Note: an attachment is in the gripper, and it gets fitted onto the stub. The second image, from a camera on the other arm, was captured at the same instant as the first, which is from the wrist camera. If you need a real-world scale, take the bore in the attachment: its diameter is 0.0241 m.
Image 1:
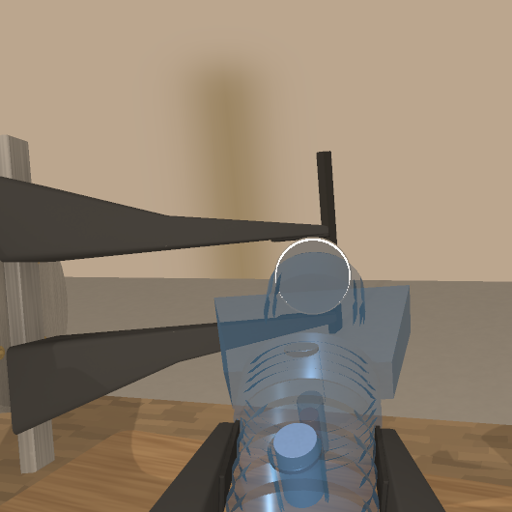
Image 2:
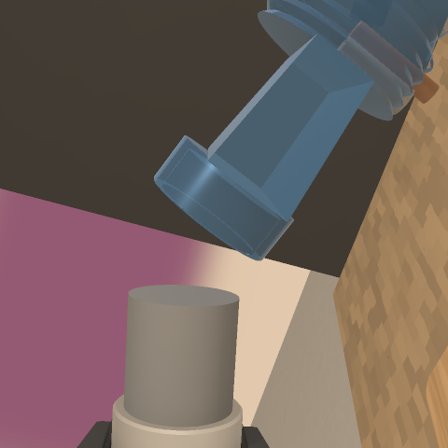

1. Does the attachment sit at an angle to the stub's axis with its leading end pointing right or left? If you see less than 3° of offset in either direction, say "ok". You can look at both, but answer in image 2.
left

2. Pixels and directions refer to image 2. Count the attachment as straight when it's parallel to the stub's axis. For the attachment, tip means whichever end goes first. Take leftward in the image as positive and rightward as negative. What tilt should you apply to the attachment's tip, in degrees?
-34°

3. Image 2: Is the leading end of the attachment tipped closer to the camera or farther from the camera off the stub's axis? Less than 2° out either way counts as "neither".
farther

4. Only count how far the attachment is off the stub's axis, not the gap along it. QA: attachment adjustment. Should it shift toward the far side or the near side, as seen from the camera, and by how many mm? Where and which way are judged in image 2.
Near side, 0.6 mm

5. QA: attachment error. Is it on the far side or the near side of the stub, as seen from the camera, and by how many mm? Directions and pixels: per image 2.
Far side, 0.6 mm
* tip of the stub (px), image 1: [313, 276]
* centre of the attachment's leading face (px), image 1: [316, 291]
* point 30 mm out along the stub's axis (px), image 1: [312, 278]
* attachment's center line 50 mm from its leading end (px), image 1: [308, 422]
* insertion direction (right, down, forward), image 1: [-0.09, 0.02, 1.00]
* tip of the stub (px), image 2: [184, 294]
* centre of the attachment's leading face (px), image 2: [208, 219]
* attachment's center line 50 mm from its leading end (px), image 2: [361, 19]
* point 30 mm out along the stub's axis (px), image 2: [191, 151]
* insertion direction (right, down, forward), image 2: [-0.06, 0.99, 0.12]
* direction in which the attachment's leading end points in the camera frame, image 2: [-0.61, 0.78, 0.16]
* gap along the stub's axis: 16.3 mm
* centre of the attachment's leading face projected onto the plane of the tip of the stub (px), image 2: [203, 295]
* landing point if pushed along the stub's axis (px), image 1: [315, 289]

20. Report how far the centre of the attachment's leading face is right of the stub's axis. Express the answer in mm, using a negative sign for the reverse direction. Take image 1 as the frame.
+1.0

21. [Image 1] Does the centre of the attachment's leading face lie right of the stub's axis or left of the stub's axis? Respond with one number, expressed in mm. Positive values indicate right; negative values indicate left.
+1.0
